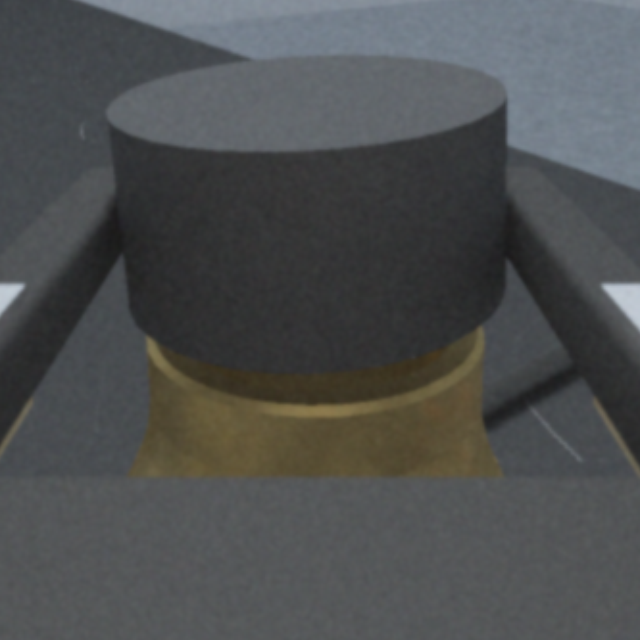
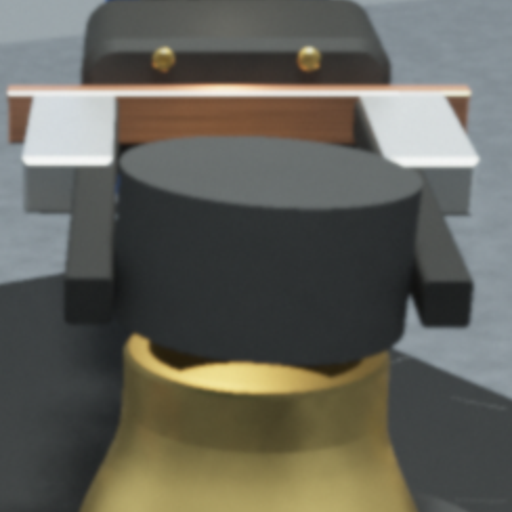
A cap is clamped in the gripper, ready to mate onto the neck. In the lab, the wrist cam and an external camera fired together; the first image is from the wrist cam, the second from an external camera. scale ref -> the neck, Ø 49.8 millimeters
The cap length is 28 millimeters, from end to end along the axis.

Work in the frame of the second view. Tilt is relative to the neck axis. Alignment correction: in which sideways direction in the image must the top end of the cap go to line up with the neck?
Left
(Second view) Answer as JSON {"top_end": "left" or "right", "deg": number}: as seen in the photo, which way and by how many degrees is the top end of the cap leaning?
{"top_end": "right", "deg": 2.9}
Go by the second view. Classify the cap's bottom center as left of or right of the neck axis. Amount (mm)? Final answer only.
0 mm
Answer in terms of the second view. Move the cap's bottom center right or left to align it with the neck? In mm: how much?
0 mm
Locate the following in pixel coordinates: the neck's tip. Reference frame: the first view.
(315, 320)
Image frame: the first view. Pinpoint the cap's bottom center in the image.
(316, 282)
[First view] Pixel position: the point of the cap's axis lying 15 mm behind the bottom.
(311, 185)
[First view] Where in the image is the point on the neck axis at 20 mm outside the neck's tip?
(315, 194)
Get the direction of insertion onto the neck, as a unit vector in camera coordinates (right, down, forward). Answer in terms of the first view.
[0.00, 0.96, 0.29]
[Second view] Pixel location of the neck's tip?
(255, 347)
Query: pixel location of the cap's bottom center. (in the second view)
(255, 316)
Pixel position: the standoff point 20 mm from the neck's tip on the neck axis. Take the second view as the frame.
(259, 246)
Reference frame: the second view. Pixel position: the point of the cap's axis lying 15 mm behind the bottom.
(262, 239)
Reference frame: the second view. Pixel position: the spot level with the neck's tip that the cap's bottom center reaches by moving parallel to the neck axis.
(254, 347)
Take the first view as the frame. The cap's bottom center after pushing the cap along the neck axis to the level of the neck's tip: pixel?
(316, 320)
